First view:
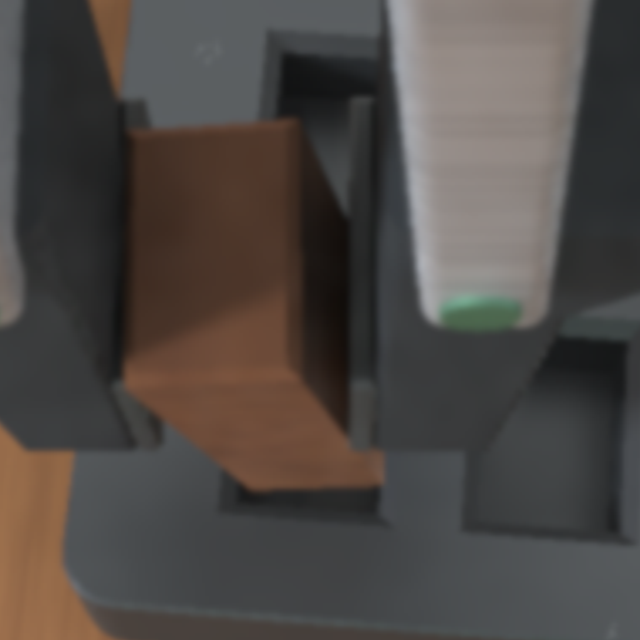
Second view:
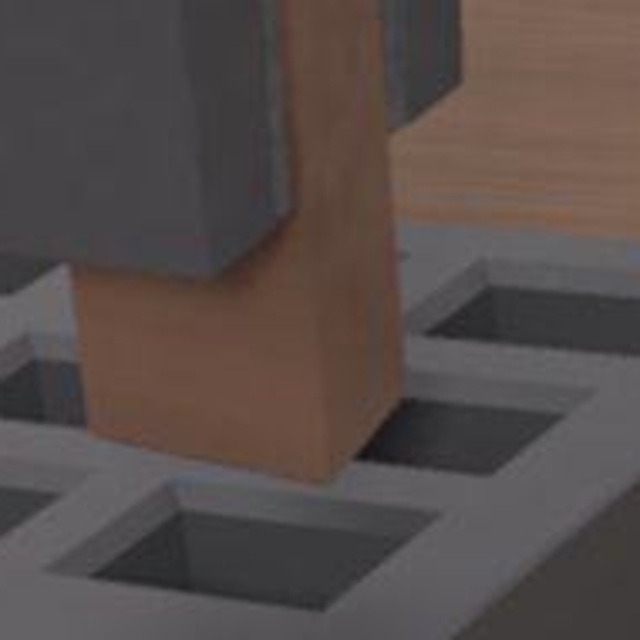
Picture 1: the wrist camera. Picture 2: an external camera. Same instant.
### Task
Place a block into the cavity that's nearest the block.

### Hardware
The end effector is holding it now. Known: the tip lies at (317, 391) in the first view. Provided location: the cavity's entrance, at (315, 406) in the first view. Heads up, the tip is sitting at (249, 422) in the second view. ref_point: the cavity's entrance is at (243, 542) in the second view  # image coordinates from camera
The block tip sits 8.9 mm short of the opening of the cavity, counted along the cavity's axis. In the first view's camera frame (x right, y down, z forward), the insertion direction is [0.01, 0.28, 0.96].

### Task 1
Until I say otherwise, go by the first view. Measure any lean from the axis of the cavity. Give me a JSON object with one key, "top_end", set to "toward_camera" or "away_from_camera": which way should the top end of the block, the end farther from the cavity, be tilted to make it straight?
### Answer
{"top_end": "away_from_camera"}
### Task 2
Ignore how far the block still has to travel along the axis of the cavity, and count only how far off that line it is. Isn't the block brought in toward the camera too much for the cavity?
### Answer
Yes
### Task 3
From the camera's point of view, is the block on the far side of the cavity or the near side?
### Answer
The near side
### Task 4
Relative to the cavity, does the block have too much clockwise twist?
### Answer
No.
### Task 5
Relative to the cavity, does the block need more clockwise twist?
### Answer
Yes.
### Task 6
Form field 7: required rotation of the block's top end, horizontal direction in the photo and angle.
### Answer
Right, 9°
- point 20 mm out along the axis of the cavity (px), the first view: (314, 327)
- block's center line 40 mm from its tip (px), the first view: (223, 267)
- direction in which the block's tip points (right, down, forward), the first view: [0.16, 0.15, 0.97]
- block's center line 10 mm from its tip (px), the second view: (236, 296)
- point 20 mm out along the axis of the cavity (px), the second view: (204, 268)
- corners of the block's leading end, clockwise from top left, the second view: (177, 361), (392, 404), (325, 486), (106, 440)
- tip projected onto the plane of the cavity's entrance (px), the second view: (266, 542)
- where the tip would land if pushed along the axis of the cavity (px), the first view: (318, 422)
